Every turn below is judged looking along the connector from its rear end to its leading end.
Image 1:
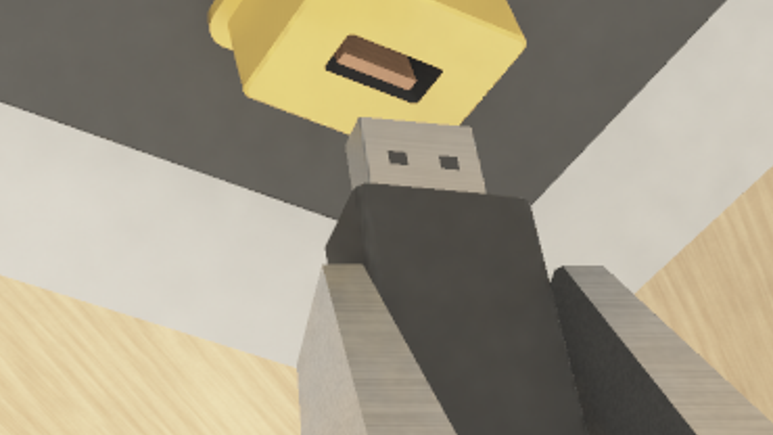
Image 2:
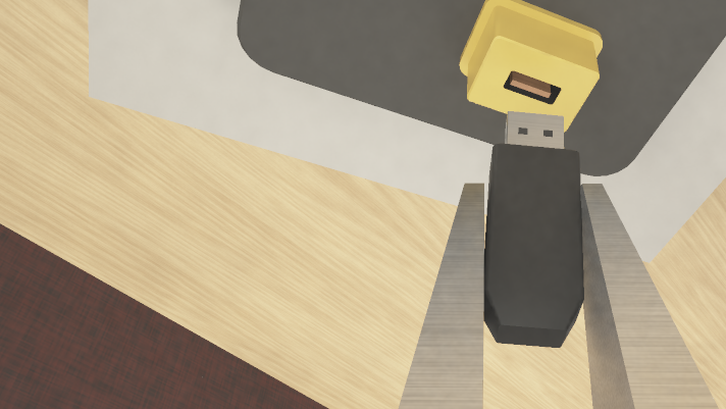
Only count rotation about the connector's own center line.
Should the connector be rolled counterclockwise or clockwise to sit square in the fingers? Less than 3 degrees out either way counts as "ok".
Counterclockwise
